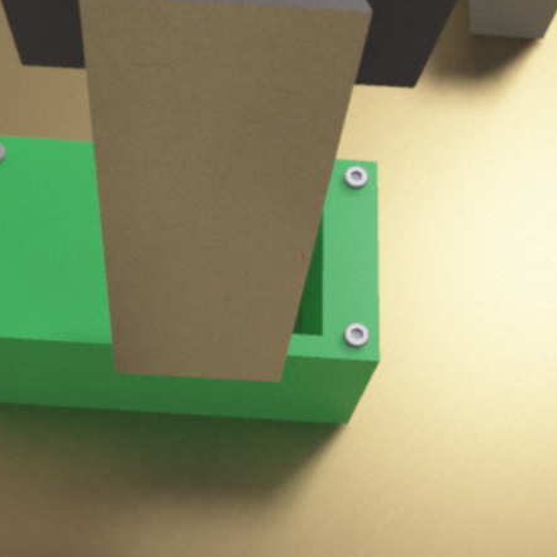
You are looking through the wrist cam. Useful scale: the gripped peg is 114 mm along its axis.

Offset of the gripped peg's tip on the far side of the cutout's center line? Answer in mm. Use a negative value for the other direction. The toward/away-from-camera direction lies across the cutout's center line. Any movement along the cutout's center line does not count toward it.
-24
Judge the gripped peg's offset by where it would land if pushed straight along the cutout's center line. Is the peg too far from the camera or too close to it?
Too close to the camera, by 24 mm.
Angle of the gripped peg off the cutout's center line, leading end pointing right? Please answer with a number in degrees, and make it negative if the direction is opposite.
+1
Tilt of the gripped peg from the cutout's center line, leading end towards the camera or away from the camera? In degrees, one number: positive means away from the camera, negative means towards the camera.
-1
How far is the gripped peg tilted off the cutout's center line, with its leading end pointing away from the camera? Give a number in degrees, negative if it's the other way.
-1
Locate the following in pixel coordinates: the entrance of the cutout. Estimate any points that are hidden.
(252, 265)
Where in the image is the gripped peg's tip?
(201, 305)
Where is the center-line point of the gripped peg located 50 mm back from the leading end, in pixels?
(210, 175)
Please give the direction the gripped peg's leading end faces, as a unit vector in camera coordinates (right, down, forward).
[-0.03, 0.40, 0.91]
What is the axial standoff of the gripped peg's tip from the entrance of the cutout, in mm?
26 mm
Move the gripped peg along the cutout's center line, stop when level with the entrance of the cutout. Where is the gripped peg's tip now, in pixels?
(195, 352)
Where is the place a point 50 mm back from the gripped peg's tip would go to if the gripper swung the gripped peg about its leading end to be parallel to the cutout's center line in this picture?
(216, 179)
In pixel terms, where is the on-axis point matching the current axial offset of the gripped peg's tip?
(263, 211)
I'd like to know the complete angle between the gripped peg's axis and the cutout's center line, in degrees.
1°
